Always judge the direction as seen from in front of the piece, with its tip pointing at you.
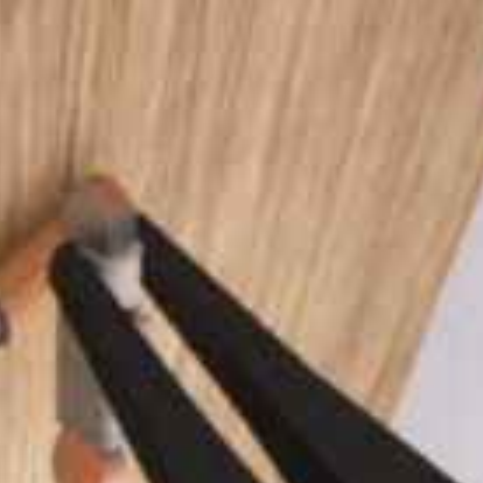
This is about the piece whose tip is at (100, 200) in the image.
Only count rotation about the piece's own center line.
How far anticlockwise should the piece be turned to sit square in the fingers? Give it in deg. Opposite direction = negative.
-6
